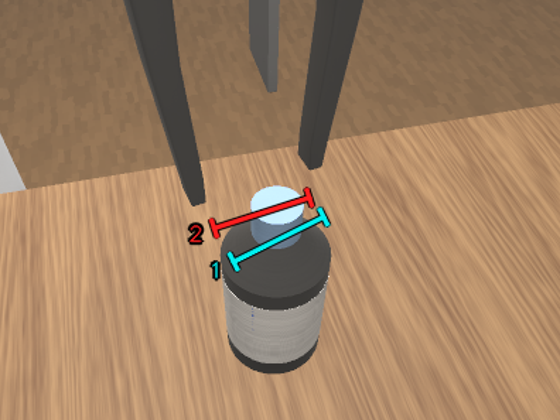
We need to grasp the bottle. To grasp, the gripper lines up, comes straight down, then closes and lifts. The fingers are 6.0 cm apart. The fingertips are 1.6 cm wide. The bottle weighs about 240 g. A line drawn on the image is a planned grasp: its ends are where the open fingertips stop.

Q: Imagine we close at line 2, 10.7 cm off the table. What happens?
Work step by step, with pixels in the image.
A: Open fingertips: (214, 228) and (309, 197)
Way in: clear.
The fingers overlap it by 2.3 cm from their tips.
They meet a corner or a slope.
That's too steep for friction to hold.
Answer: It slips out of the fingers as they lift.
